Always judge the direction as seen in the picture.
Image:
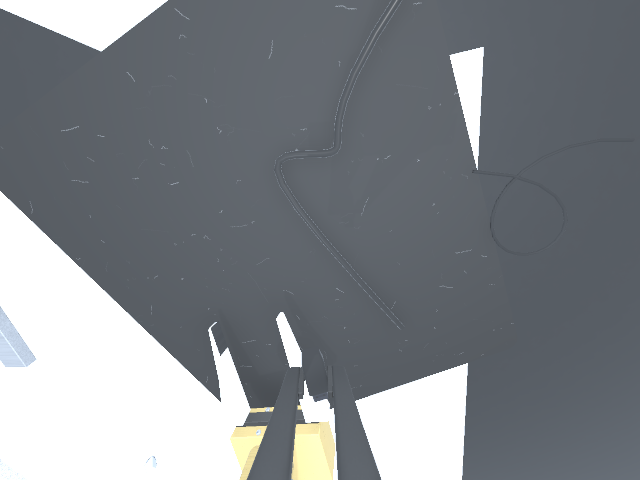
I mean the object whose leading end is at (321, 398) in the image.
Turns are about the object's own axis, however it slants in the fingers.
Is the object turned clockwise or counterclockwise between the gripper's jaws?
counterclockwise

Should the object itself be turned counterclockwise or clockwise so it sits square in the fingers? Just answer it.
clockwise
